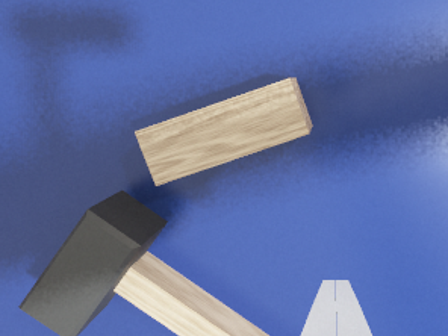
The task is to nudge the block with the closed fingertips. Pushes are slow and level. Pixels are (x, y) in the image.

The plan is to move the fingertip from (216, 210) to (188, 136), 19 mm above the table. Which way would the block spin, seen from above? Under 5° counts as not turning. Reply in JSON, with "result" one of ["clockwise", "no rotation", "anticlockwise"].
{"result": "clockwise"}
